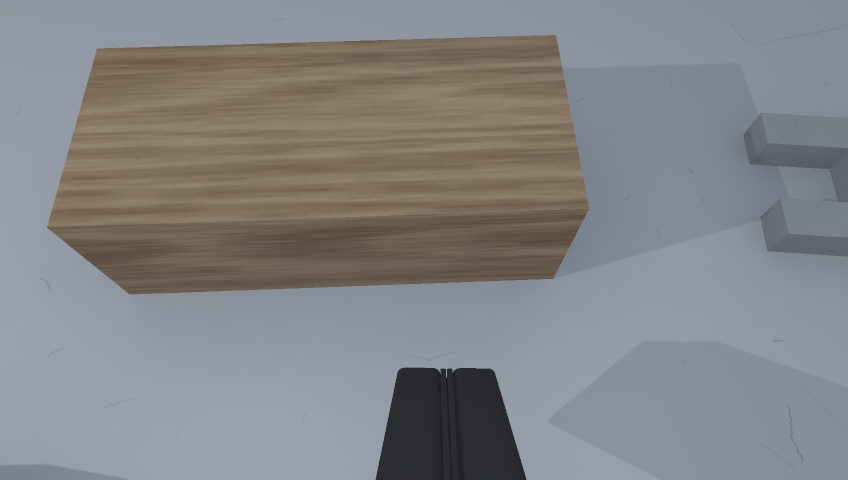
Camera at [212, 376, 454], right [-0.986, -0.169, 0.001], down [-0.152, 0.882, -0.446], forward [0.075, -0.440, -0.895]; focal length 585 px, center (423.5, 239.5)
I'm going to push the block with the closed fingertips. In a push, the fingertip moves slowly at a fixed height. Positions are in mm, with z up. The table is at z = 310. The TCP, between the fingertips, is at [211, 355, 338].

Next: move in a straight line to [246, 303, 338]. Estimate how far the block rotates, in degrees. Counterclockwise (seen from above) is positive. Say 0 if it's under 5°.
0

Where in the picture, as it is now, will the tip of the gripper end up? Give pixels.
[335, 163]

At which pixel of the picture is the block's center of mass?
[335, 169]

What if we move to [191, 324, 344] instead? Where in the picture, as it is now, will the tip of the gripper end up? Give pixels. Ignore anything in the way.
[564, 268]

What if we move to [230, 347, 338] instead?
[357, 354]

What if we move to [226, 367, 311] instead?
[370, 473]

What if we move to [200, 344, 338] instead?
[508, 364]

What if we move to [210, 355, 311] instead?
[444, 431]

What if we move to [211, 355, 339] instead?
[445, 407]
